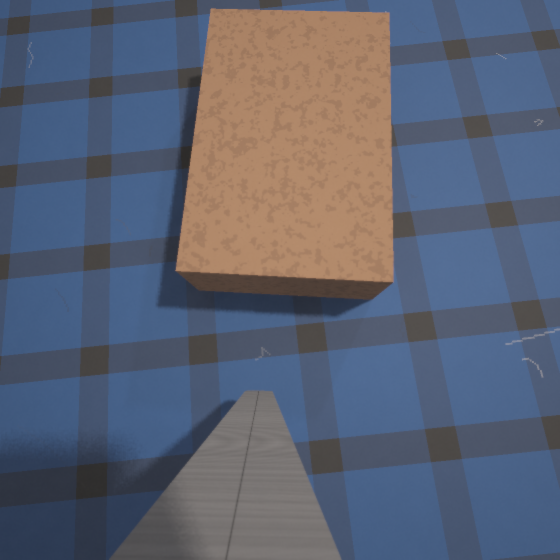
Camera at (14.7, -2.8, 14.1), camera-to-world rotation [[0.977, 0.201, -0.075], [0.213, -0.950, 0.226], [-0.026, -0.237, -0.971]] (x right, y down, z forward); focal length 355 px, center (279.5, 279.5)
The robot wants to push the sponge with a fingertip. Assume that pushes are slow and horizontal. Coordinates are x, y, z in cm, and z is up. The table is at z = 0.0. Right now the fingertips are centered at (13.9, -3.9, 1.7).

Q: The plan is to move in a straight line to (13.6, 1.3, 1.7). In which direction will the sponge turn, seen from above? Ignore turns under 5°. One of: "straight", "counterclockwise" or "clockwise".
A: straight
